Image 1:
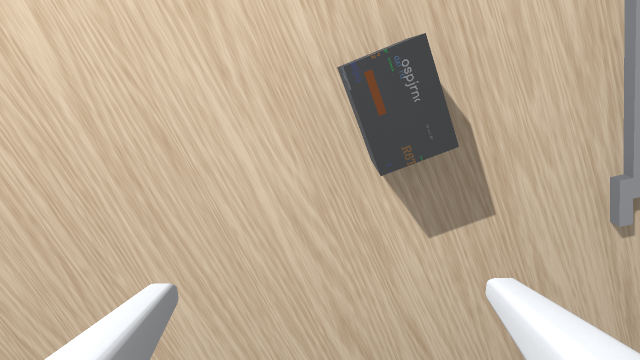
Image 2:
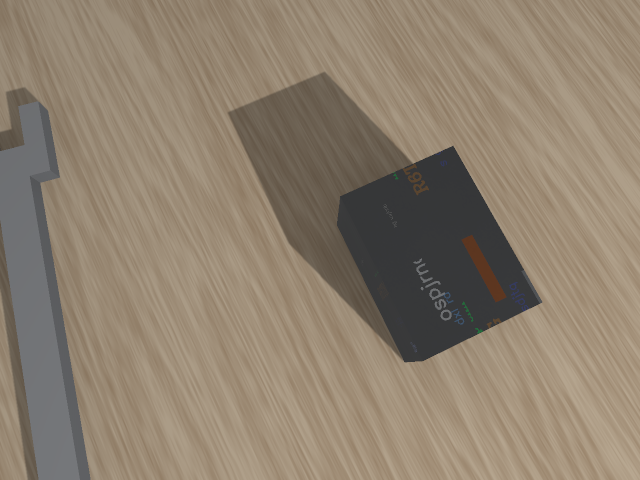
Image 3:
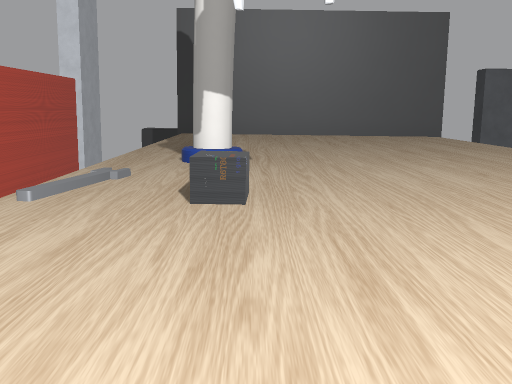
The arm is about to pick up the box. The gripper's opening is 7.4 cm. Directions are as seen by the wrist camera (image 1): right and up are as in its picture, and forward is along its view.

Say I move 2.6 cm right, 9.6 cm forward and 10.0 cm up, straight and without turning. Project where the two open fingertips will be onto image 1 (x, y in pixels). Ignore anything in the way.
[303, 32] and [453, 30]

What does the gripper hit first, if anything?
Nothing
